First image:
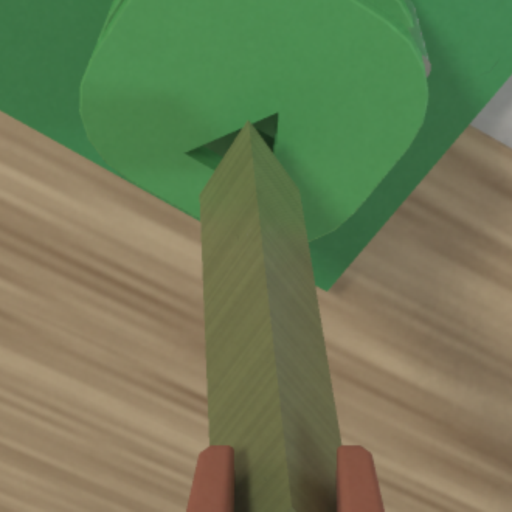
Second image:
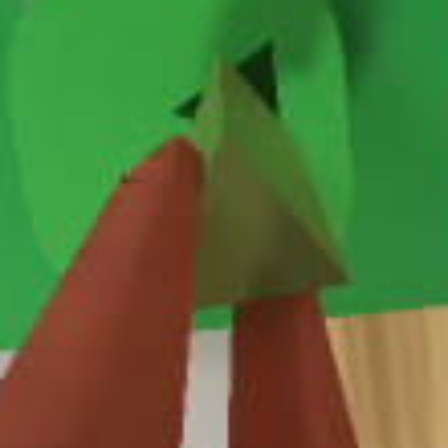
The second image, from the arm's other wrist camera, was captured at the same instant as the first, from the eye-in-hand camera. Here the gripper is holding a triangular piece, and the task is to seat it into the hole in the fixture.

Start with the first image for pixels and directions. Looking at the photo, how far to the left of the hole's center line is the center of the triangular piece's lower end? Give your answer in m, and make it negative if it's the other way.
-0.0007
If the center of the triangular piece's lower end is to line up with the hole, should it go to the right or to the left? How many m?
Left, 0.0007 m
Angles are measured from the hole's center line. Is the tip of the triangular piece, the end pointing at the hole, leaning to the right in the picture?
No
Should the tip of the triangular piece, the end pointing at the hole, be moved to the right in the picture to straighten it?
Yes
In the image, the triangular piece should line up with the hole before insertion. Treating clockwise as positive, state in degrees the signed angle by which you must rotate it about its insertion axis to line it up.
+34°
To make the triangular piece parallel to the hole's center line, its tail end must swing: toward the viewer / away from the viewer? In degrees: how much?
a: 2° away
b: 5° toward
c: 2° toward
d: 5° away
b
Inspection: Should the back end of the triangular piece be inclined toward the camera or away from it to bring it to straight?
The back end should be inclined 5° toward the camera.
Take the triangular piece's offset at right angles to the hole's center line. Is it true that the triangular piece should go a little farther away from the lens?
Yes
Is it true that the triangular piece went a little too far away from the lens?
No
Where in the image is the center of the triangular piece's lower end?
[249, 168]
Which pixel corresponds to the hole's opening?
[245, 156]
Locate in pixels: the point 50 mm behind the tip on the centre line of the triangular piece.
[277, 432]
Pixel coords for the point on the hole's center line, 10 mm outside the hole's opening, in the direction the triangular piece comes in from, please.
[242, 190]
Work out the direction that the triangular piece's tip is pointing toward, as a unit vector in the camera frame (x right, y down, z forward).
[-0.09, -0.56, 0.82]
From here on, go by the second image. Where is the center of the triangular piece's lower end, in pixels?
[231, 117]
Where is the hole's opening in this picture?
[242, 104]
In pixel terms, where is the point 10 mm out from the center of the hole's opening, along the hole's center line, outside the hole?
[242, 126]
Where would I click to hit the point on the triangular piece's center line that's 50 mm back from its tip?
[239, 200]
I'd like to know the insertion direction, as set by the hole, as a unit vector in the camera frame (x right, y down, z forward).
[0.00, -0.35, 0.94]
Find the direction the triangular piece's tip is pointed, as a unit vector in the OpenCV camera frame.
[-0.01, -0.22, 0.98]
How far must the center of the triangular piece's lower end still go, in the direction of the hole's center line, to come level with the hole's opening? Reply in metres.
0.0057 m
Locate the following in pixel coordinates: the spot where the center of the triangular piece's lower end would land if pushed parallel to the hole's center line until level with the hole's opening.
[231, 105]
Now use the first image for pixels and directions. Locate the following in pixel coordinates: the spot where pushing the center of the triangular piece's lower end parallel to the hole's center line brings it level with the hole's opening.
[250, 150]
